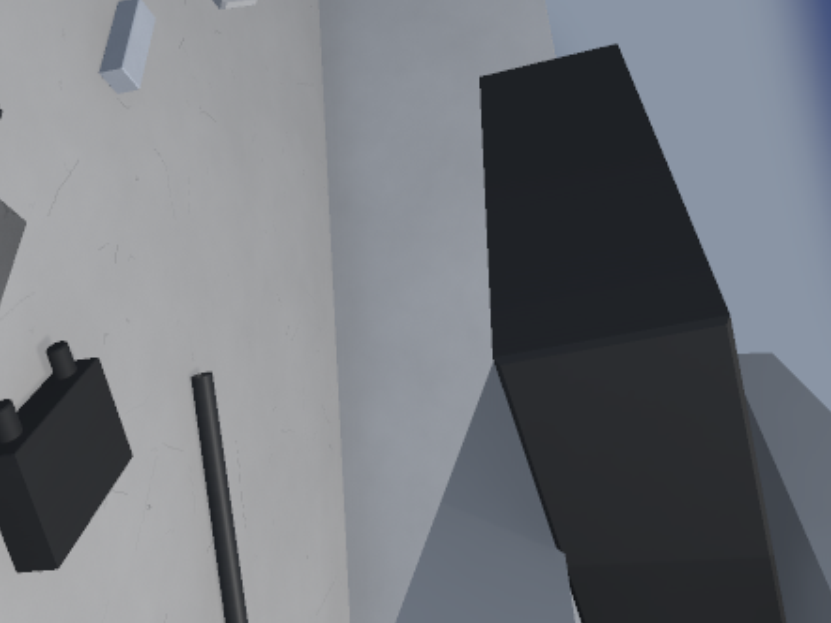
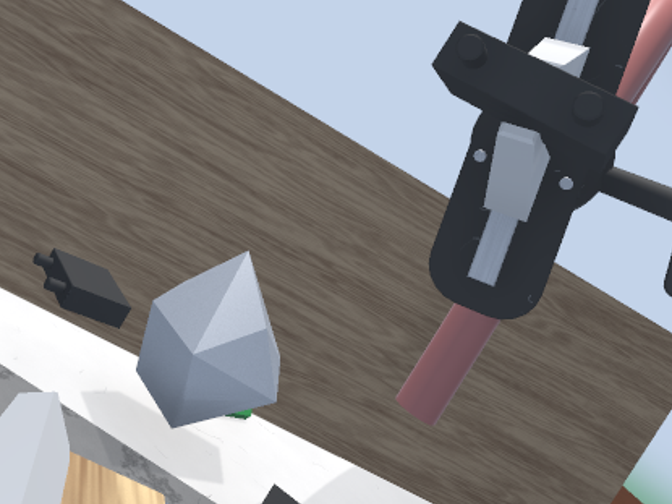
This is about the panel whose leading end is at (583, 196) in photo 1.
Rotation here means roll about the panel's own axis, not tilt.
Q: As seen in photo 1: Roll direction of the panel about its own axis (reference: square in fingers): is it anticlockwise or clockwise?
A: Anticlockwise
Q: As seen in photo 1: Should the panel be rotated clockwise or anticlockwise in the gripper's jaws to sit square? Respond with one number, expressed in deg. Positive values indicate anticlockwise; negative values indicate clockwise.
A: -12
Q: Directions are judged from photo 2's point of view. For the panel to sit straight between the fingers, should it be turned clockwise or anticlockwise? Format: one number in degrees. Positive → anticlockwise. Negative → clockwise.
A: 12
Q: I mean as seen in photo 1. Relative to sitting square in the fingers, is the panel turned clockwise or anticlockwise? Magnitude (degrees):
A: Anticlockwise, 12 degrees
